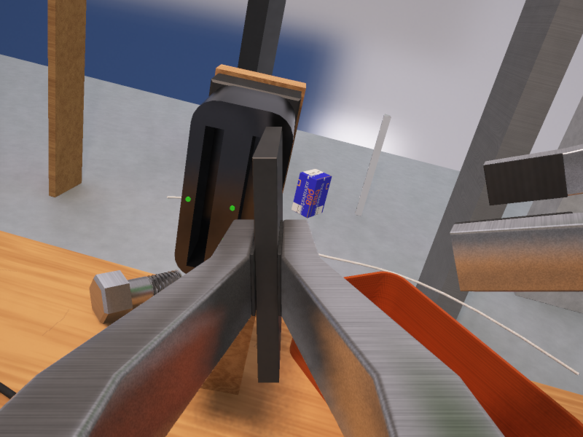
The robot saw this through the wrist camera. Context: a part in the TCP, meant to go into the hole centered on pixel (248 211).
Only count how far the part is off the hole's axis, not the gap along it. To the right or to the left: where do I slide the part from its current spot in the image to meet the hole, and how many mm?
To the left, 9.9 mm
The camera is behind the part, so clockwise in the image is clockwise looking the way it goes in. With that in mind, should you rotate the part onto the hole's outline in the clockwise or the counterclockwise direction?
Rotate it in the clockwise direction.
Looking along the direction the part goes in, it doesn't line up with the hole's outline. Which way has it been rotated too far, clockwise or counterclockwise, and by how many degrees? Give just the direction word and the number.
counterclockwise 12
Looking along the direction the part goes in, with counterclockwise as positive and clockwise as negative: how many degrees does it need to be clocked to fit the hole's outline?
-12°
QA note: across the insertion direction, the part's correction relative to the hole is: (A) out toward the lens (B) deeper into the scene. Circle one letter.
B
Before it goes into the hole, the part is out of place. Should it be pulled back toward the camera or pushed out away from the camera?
Pushed out
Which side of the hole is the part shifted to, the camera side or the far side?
The camera side, 9.1 mm.
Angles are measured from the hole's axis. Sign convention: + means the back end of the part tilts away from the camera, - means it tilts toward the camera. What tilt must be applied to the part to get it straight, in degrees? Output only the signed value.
+7
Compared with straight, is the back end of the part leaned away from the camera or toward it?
Toward the camera
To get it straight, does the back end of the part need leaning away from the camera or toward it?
Away from the camera
